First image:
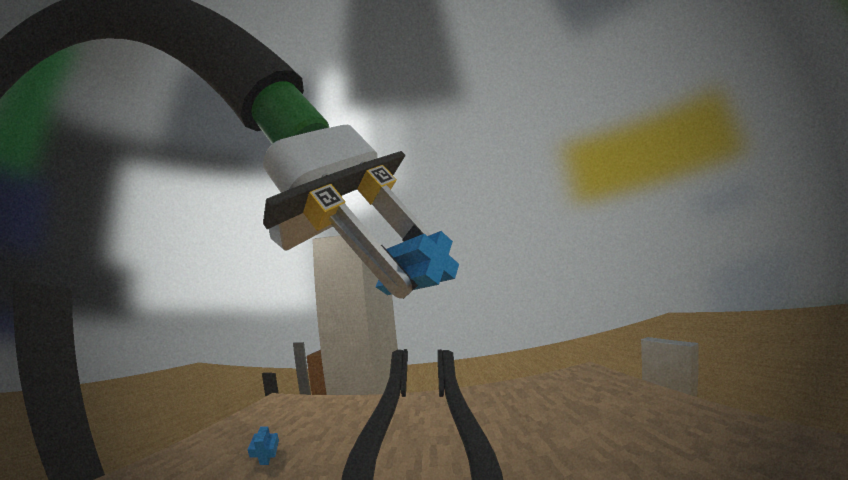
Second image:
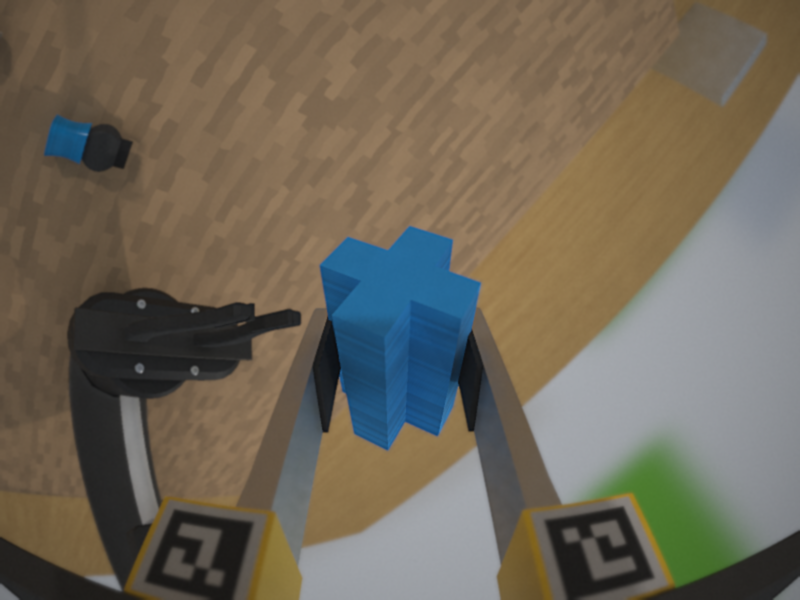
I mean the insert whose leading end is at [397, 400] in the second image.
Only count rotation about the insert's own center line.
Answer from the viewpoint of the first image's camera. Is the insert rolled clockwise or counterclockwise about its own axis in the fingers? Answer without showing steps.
Counterclockwise

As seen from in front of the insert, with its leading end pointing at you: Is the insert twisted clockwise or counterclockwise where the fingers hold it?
Counterclockwise

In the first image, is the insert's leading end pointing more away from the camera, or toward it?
Toward
